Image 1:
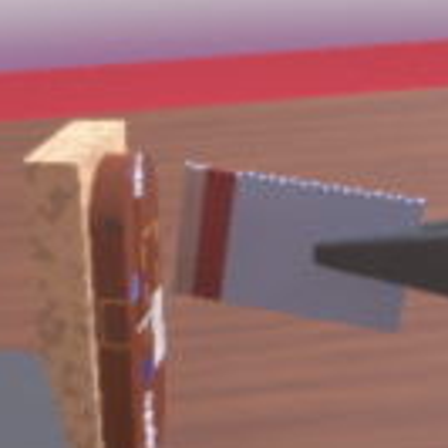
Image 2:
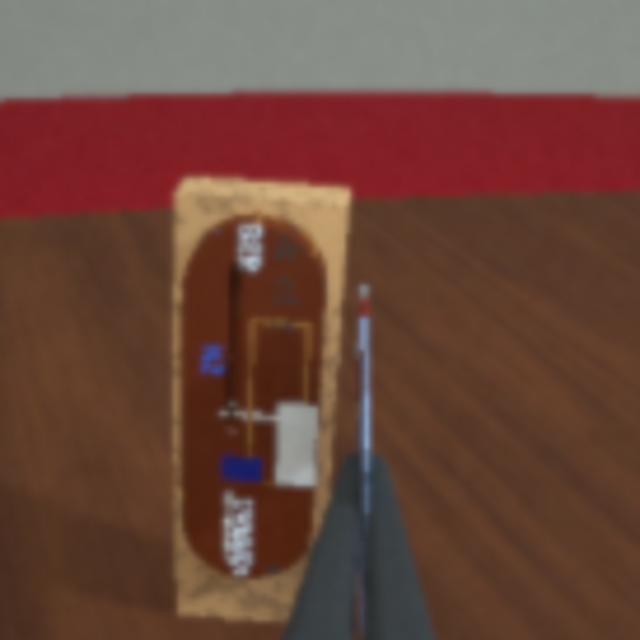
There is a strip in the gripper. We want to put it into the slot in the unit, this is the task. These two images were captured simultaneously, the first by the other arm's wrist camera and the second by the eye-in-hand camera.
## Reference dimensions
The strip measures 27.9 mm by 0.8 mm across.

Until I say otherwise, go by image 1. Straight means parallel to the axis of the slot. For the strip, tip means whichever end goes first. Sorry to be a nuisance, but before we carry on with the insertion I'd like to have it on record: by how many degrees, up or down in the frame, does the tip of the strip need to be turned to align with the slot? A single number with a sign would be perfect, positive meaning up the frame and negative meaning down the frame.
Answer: -6°
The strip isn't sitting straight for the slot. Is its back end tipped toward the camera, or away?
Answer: Away
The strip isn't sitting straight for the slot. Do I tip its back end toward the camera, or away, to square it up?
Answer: Toward
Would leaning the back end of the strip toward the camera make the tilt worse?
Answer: No
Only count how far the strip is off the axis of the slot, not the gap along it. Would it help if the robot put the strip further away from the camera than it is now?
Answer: No
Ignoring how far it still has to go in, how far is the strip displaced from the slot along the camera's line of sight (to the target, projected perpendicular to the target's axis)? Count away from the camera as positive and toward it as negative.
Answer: +18.8 mm
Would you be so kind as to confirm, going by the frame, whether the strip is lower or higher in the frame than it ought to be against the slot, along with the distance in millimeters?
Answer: Higher, 7.9 mm
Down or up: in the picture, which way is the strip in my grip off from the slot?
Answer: up
